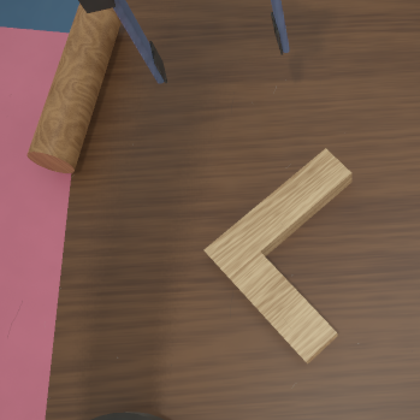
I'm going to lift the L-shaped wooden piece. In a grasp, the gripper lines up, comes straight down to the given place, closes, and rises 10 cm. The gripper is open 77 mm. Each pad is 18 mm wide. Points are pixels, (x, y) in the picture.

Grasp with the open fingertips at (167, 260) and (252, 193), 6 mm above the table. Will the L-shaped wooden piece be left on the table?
Yes
